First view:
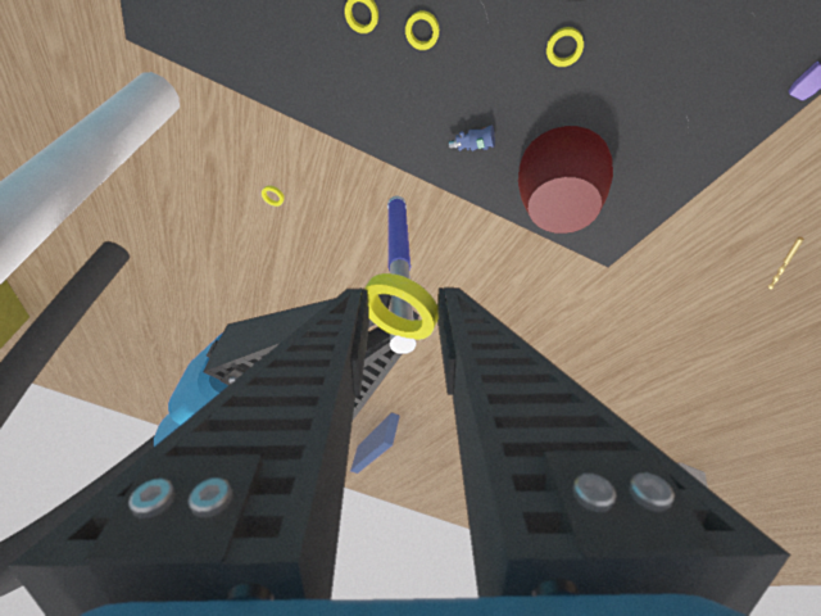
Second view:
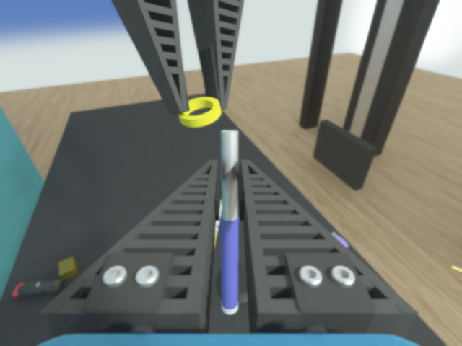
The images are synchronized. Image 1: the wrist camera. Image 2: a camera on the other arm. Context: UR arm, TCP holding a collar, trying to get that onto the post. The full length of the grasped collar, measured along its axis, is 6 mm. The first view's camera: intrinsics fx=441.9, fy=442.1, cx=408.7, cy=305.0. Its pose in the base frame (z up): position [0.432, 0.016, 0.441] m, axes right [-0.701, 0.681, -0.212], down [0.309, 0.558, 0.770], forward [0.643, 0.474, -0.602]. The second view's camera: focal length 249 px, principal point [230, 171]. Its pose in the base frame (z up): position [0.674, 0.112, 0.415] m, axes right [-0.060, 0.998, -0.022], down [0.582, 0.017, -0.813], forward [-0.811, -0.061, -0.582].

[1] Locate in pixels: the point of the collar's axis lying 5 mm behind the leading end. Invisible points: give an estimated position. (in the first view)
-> [396, 312]
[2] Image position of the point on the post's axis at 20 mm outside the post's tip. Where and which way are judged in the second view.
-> [229, 94]
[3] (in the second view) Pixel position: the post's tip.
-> [229, 131]
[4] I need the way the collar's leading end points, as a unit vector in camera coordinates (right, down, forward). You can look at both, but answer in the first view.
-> [0.40, -0.73, 0.56]
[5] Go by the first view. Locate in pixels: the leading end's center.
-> [403, 301]
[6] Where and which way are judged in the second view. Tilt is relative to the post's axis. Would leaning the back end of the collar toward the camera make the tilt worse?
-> Yes
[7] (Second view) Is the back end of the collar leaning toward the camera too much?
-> Yes
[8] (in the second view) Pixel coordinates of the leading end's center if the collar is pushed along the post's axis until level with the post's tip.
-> [201, 127]
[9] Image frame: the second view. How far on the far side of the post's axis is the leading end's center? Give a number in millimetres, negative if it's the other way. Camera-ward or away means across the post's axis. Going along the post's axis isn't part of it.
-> +20
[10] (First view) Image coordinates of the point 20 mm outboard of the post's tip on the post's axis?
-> [404, 383]
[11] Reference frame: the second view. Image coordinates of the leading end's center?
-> [200, 115]
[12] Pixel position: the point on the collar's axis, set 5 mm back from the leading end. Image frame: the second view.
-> [198, 108]
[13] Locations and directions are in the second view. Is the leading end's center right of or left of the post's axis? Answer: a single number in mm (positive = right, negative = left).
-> -17
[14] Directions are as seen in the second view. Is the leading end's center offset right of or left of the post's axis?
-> Left
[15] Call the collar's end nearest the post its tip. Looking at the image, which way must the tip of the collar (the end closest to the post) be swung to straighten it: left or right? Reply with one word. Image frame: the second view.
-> left
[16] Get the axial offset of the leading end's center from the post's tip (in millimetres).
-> 8 mm
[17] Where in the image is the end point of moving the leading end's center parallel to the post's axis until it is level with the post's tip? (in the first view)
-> [402, 287]
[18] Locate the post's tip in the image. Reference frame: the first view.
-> [403, 344]
